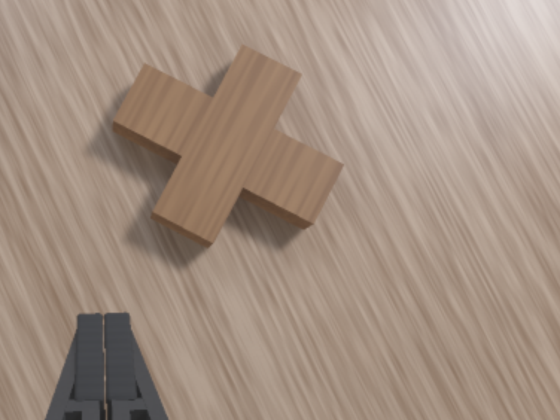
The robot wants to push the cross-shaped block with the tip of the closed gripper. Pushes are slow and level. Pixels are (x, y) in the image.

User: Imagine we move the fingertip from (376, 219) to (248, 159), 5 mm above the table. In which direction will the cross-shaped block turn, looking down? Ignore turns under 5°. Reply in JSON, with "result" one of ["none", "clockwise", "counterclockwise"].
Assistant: {"result": "none"}
